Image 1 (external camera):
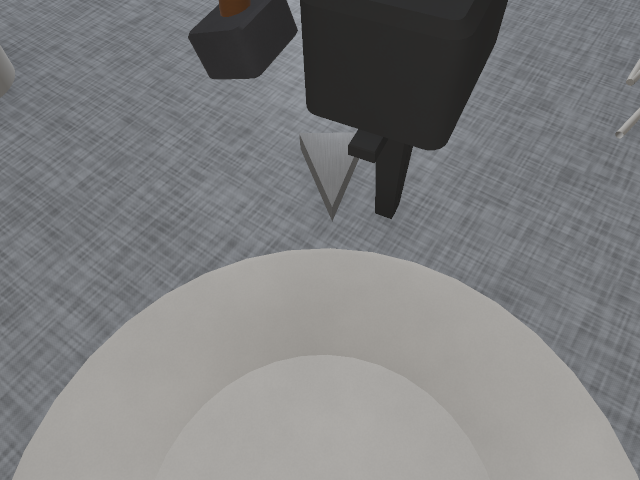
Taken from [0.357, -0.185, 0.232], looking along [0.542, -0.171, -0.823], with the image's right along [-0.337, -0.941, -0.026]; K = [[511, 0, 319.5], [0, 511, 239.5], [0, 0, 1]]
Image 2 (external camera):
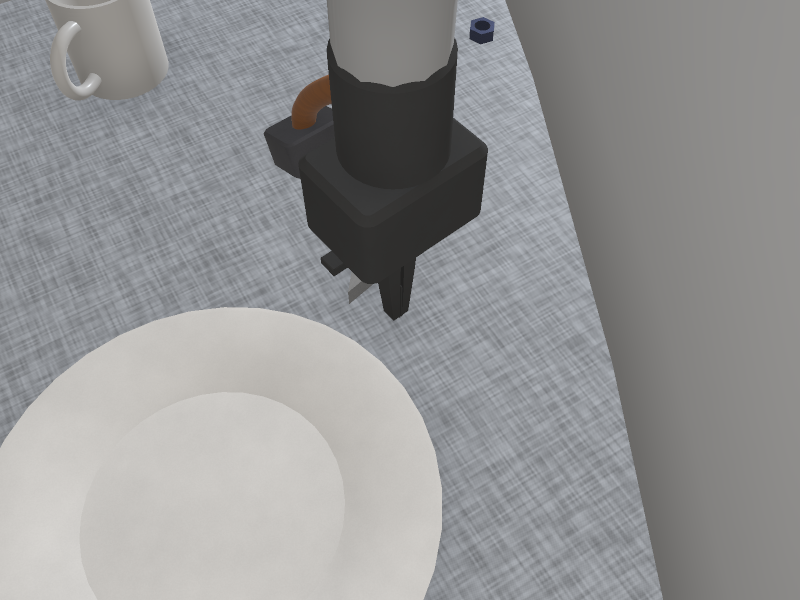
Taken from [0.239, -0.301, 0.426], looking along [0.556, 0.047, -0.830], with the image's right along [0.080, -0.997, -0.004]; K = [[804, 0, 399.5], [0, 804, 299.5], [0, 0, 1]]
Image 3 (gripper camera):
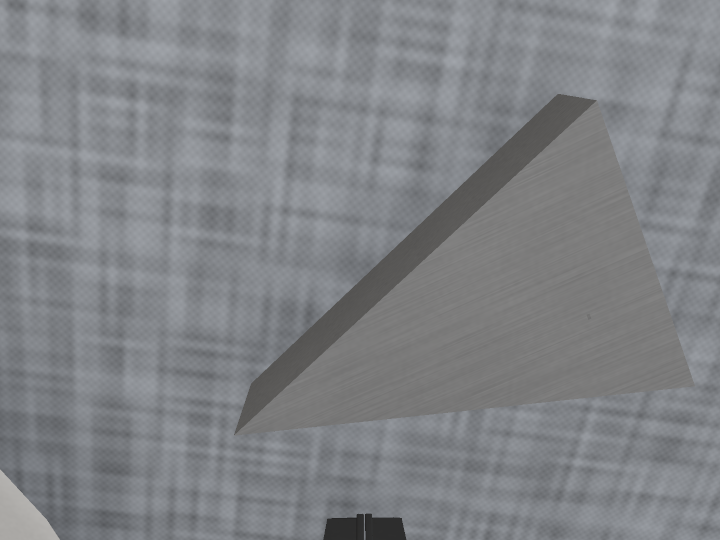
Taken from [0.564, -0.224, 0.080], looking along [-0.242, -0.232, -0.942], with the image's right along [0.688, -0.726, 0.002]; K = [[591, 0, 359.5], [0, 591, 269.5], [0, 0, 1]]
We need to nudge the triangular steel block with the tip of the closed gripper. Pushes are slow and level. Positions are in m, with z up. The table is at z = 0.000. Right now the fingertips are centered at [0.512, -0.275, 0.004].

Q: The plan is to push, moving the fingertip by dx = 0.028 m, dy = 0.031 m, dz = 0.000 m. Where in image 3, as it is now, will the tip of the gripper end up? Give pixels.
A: [338, 298]

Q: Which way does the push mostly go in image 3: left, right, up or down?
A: up

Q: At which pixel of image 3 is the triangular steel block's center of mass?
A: [489, 299]

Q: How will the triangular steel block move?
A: It slides, and turns clockwise by about 35° (seen from above).
